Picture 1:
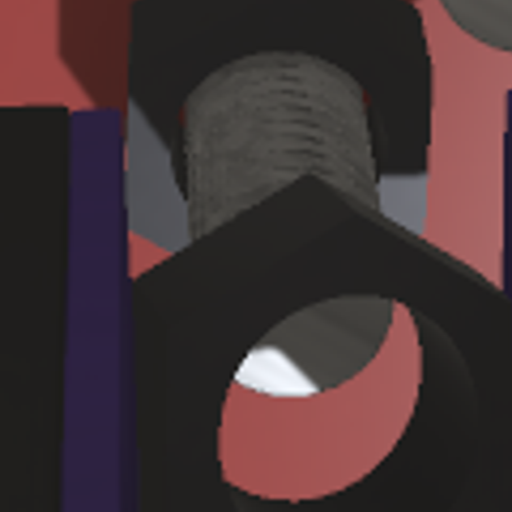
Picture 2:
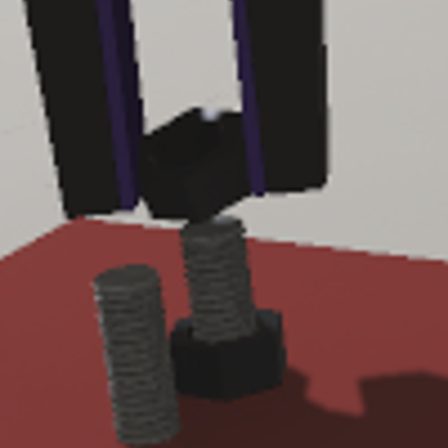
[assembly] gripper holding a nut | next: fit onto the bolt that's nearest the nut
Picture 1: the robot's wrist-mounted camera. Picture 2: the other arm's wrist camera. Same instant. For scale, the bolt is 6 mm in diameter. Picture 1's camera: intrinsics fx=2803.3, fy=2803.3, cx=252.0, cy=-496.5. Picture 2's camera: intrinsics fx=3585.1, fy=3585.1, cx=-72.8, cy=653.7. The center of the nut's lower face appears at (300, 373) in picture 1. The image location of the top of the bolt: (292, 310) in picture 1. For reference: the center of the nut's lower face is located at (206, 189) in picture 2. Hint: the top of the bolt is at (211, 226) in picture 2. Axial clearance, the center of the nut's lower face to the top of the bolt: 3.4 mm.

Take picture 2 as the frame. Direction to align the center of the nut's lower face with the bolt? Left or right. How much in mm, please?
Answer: 0.0 mm
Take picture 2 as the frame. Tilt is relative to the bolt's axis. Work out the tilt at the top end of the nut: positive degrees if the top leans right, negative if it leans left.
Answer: -13°
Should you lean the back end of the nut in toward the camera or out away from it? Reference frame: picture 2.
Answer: away
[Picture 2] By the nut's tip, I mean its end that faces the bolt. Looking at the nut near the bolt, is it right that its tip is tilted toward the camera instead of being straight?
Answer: No
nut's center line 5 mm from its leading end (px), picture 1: (349, 430)
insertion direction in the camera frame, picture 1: [-0.03, -0.25, 0.97]
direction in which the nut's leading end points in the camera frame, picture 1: [-0.23, 0.01, 0.97]
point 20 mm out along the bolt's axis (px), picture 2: (182, 6)
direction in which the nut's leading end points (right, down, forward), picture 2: [0.38, 0.71, 0.59]
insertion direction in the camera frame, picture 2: [0.16, 0.89, 0.42]
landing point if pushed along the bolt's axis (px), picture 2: (211, 226)
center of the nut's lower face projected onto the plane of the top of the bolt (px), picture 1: (294, 307)
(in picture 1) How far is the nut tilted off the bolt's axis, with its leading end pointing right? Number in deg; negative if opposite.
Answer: -13
